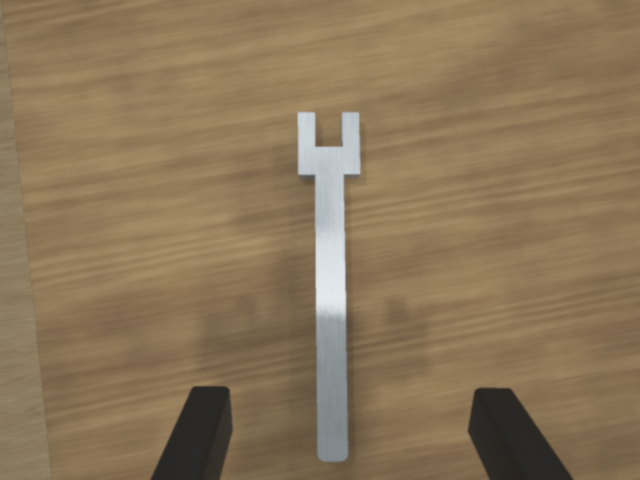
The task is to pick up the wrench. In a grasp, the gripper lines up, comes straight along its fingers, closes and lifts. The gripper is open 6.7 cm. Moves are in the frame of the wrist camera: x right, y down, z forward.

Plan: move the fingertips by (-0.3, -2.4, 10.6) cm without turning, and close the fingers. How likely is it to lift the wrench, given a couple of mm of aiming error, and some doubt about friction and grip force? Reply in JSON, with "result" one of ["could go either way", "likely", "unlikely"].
{"result": "could go either way"}

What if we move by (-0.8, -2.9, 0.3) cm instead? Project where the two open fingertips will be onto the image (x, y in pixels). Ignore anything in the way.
(209, 301) and (438, 303)

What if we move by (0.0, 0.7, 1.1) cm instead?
(240, 411) and (454, 412)

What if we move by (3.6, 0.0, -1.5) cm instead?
(366, 431) and (637, 433)

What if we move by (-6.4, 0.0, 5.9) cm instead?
(117, 347) and (271, 348)

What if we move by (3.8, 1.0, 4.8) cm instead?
(353, 379) and (517, 380)

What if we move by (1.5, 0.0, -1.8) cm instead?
(279, 438) and (561, 440)

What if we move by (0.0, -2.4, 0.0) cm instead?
(233, 321) and (468, 322)

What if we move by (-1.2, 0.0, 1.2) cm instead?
(202, 389) and (415, 390)
